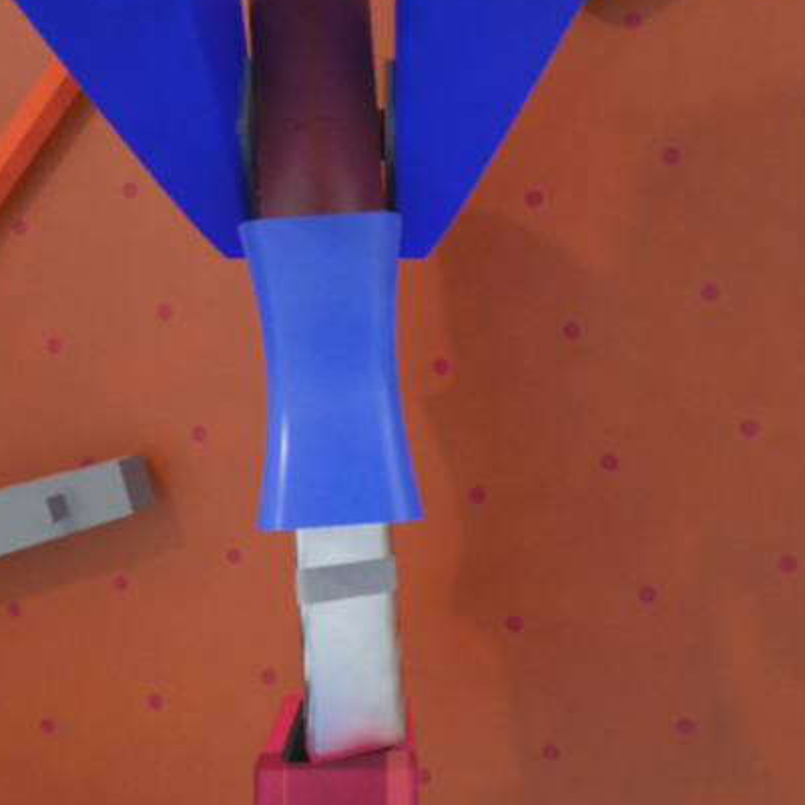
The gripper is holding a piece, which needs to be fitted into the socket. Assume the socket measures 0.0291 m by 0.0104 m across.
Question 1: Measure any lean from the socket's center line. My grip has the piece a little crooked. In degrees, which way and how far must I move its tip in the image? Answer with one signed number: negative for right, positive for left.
4°
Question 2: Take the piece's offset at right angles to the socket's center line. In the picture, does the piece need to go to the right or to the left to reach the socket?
It needs to go to the left.
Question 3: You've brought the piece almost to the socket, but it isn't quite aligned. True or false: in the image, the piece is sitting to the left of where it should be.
False
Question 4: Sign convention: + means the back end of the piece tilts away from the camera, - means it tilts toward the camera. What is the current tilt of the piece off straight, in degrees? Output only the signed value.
-3
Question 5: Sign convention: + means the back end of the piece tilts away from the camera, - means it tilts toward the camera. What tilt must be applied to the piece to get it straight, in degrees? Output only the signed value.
+3
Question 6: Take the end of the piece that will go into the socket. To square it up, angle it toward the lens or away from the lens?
Toward the lens
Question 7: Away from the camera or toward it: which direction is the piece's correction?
Away from the camera.
